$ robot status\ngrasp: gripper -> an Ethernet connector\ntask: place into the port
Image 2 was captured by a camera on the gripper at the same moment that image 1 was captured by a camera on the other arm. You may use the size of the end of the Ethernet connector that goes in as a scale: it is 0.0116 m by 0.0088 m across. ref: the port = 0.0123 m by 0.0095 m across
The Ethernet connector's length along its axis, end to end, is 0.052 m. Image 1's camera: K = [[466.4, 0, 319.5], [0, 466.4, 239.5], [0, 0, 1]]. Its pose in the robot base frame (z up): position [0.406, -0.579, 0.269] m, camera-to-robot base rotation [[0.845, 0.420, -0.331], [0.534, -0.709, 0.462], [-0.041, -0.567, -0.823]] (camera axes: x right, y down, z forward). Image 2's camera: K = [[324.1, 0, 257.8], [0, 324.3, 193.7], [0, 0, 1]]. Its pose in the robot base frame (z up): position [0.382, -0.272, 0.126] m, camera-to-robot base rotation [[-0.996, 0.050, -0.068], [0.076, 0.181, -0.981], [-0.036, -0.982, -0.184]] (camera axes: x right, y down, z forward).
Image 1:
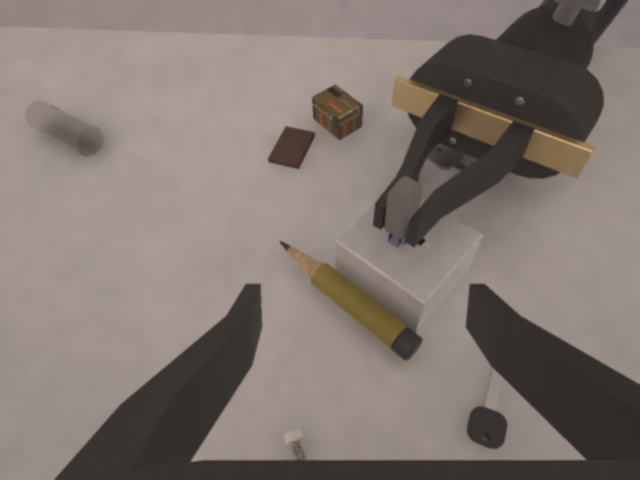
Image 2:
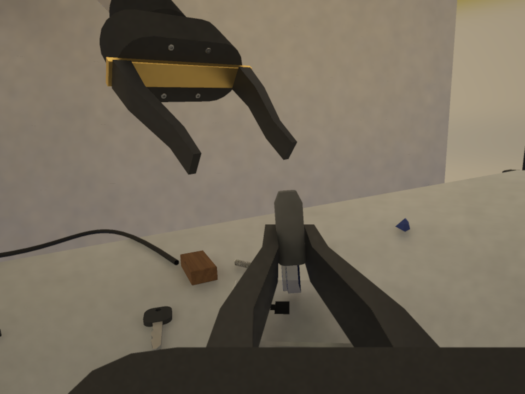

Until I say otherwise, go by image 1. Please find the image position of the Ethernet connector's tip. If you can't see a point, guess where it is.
(398, 238)
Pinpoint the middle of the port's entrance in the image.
(415, 237)
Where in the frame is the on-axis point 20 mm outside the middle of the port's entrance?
(419, 217)
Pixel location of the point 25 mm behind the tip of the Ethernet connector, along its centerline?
(401, 215)
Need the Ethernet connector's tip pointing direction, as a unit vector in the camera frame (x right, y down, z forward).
[0.07, 0.48, 0.87]
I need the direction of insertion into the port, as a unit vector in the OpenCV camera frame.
[0.04, 0.57, 0.82]
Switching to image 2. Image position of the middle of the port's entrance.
(282, 307)
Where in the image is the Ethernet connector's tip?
(293, 289)
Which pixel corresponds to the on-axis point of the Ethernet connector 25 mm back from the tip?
(290, 242)
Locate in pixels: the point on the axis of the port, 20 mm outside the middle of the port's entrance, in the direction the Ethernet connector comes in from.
(281, 269)
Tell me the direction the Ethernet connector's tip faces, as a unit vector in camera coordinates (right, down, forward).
[0.07, 0.99, 0.09]
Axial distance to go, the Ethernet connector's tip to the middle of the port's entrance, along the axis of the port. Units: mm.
5.0 mm
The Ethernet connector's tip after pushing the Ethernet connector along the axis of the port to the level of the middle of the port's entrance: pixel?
(293, 297)
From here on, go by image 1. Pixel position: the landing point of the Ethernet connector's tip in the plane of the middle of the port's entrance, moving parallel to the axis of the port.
(397, 242)
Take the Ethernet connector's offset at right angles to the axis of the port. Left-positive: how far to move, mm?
-9.7 mm
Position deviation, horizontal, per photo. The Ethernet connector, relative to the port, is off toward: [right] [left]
Left
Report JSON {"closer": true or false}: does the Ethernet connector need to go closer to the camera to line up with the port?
{"closer": false}
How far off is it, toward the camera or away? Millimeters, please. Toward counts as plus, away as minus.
+6.1 mm
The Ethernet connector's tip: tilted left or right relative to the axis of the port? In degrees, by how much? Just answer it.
0°
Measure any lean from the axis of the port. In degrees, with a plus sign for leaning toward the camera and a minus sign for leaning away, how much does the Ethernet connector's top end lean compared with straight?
+6°
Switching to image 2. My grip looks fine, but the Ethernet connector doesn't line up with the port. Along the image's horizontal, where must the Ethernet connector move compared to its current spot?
To the left of it.
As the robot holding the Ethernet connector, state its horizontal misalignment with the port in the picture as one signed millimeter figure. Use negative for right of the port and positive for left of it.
-6.0 mm
